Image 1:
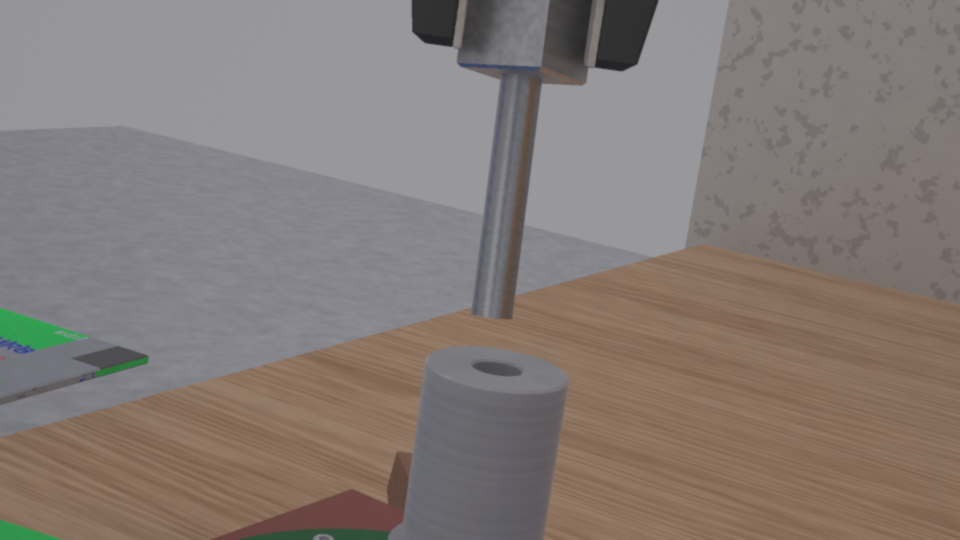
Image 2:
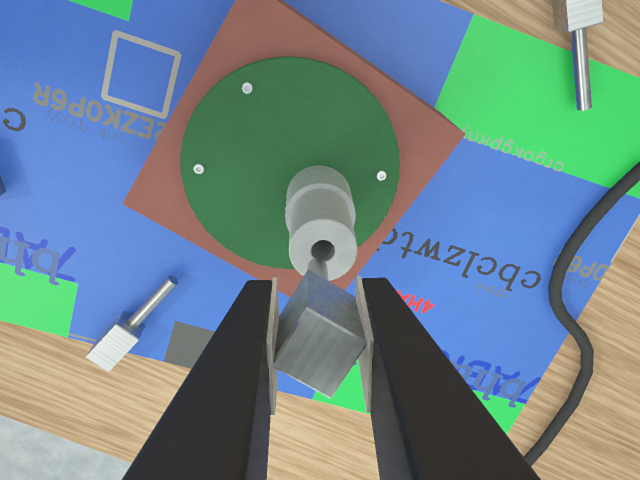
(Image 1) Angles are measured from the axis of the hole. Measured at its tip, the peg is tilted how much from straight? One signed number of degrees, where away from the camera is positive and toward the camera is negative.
-11°
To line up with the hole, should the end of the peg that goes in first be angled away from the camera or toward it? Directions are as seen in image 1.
away
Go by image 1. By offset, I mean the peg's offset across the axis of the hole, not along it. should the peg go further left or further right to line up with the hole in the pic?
further right
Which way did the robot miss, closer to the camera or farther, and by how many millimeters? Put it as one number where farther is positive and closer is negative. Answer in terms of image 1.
-1.8 mm
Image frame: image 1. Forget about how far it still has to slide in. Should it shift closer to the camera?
No
